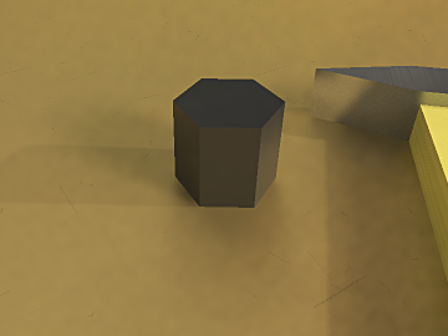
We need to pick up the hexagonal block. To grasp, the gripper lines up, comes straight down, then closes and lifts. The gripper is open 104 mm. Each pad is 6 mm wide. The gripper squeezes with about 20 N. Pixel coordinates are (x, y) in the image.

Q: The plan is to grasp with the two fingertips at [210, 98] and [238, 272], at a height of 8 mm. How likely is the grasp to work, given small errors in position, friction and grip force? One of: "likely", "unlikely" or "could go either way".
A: likely
